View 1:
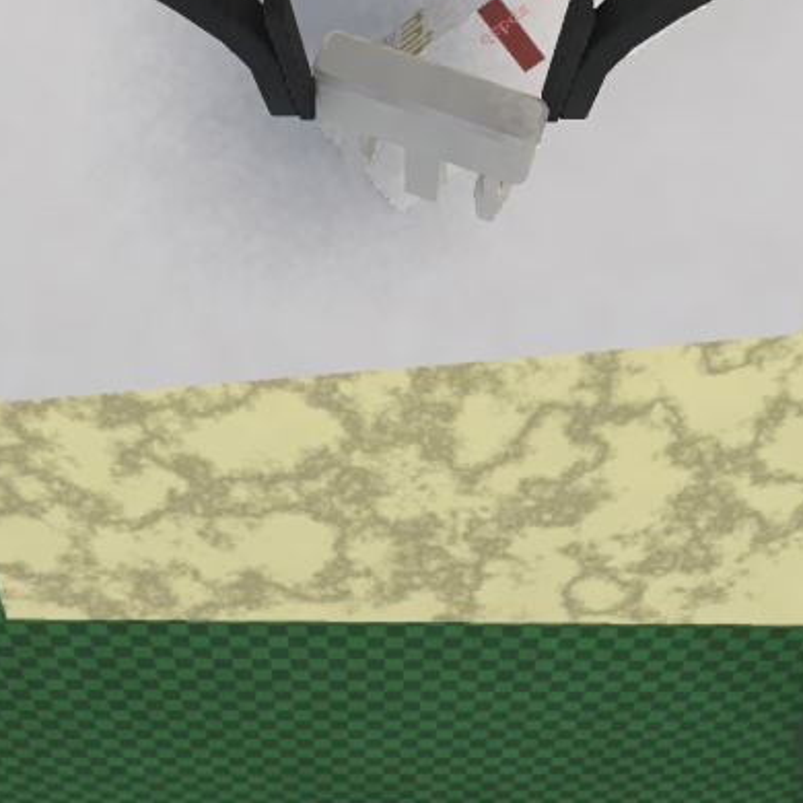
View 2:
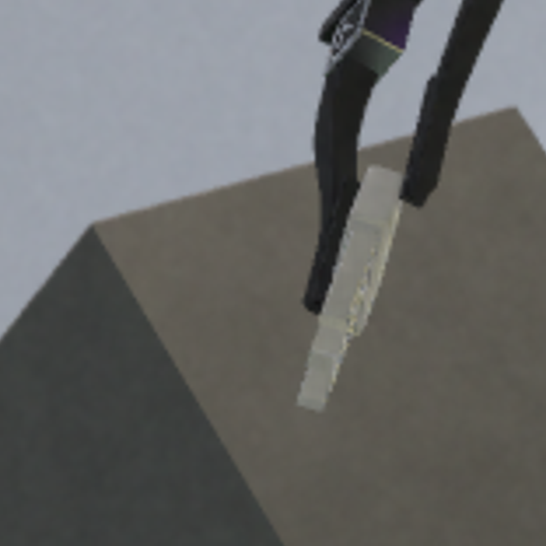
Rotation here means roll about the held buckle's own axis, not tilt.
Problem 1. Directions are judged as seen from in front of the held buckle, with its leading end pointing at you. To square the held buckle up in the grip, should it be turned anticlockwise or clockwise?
Clockwise

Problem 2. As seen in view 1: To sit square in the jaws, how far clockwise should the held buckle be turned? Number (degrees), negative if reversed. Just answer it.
-19

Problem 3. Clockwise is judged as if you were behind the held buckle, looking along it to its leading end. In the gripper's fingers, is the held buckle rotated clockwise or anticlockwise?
Clockwise
